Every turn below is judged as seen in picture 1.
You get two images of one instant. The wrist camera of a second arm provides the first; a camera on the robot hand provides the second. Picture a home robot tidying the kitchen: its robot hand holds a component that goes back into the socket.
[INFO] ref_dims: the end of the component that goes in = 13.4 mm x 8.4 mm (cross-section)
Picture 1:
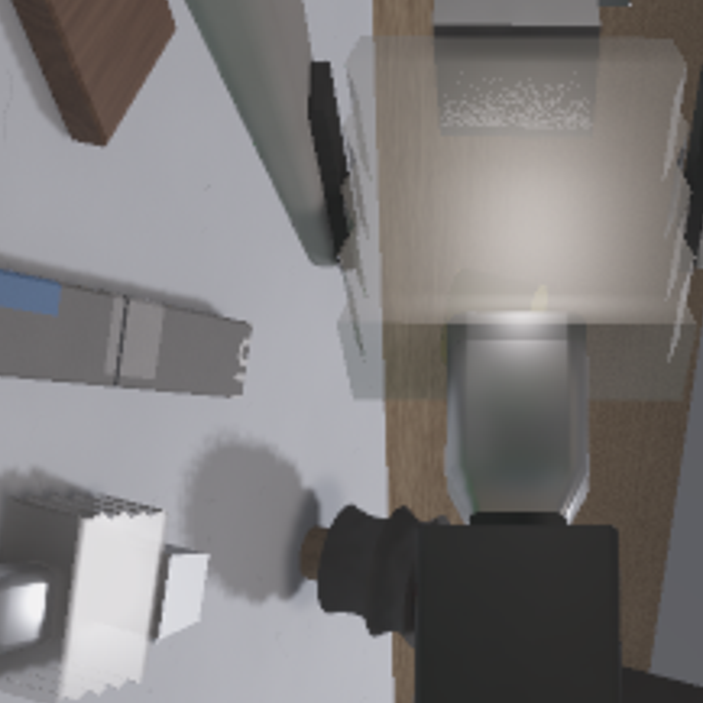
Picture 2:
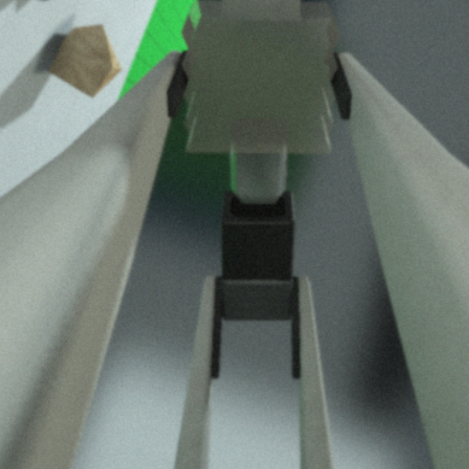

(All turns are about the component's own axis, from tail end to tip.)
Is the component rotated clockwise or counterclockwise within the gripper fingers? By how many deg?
0 deg
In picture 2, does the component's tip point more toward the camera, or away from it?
away
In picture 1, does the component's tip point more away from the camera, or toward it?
toward
